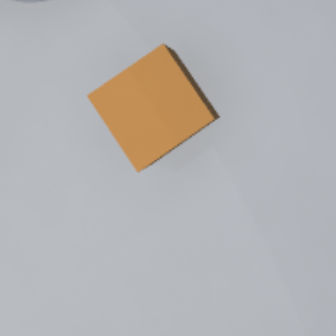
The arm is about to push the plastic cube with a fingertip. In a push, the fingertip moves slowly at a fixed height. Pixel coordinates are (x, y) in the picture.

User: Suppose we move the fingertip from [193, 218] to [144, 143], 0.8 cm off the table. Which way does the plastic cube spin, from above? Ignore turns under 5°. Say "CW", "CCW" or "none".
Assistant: CW
